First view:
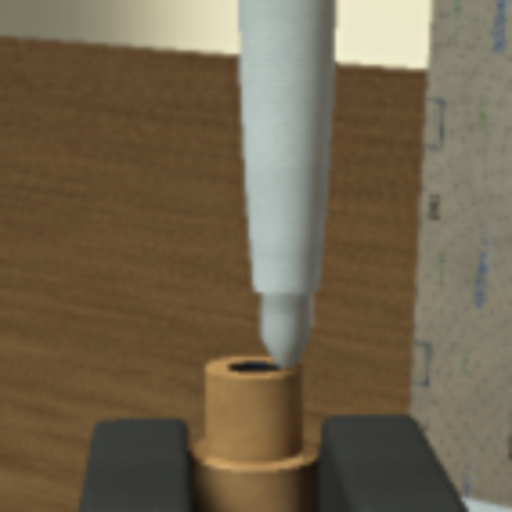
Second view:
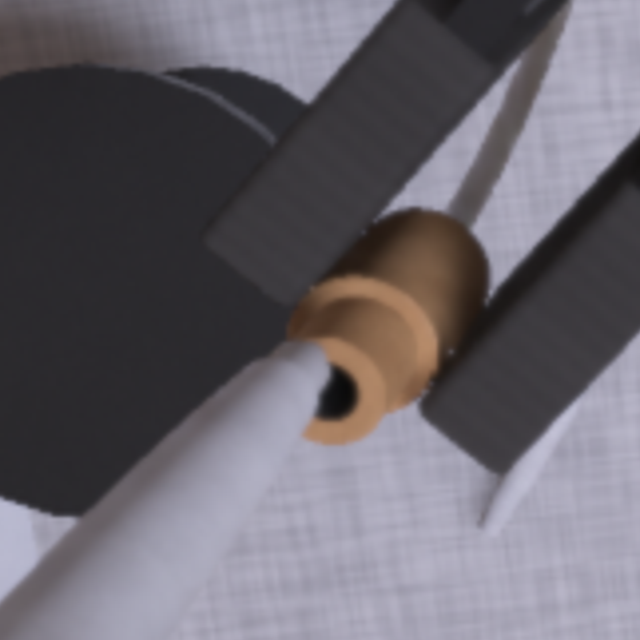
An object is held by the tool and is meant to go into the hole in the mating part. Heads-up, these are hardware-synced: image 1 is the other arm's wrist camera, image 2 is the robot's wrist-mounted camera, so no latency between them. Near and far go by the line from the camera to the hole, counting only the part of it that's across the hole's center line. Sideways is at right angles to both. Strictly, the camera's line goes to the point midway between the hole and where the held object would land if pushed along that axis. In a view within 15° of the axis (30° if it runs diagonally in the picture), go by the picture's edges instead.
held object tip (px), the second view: (312, 353)
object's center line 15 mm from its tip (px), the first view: (286, 194)
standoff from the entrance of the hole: 0.7 mm
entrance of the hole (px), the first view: (254, 367)
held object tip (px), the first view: (286, 364)
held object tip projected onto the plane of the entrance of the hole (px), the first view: (286, 371)

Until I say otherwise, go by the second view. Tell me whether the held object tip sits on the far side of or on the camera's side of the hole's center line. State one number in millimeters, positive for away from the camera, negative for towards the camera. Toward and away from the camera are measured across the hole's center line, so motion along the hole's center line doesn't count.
-2.3

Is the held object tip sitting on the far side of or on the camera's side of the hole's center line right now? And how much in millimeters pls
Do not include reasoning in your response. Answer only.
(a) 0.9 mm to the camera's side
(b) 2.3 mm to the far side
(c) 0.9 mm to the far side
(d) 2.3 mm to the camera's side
d
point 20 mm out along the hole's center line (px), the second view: (217, 527)
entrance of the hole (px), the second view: (326, 391)
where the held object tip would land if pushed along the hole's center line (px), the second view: (315, 349)
